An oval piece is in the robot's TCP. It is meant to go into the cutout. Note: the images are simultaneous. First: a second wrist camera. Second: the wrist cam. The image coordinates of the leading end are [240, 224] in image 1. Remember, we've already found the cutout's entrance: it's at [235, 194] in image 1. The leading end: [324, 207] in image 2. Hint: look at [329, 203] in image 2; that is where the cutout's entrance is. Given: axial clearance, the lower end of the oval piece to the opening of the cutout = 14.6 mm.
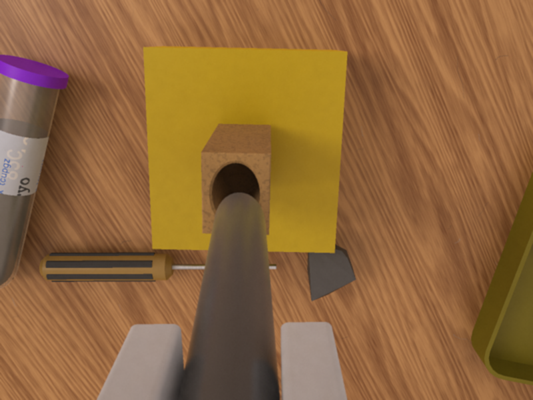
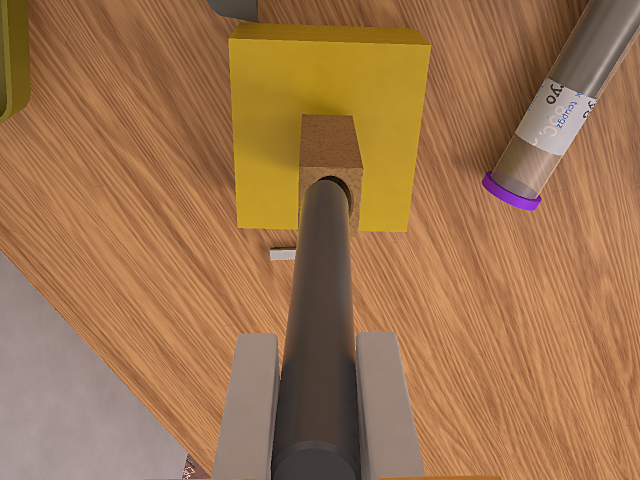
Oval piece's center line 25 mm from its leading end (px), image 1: [238, 255]
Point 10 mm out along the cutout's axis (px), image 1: [233, 203]
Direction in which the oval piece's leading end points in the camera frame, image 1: [-0.03, -0.29, 0.96]
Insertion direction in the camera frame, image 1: [0.01, -0.29, 0.96]
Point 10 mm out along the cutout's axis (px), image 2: [330, 215]
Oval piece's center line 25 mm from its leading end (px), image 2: [323, 243]
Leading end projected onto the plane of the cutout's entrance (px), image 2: [324, 190]
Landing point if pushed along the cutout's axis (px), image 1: [242, 210]
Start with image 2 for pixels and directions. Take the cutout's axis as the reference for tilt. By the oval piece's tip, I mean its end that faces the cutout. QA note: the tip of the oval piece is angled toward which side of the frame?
Right
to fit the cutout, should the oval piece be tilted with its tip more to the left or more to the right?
left
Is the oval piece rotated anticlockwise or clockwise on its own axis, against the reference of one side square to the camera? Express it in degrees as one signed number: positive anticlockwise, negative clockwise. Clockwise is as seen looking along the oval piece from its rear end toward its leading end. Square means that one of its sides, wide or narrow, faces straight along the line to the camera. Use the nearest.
1.9
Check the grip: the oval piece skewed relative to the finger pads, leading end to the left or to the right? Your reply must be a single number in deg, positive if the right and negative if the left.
2.1
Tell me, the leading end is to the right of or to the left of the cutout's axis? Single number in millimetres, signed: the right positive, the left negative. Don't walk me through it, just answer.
-2
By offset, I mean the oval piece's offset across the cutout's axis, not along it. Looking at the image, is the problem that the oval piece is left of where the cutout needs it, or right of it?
It's left of it.
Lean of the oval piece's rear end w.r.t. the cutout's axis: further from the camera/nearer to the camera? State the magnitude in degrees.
0.3° nearer
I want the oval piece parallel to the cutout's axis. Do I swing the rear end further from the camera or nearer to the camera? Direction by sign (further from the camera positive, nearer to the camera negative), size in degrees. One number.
0.3
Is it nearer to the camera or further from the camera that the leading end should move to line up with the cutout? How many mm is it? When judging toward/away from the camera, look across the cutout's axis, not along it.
6 mm further
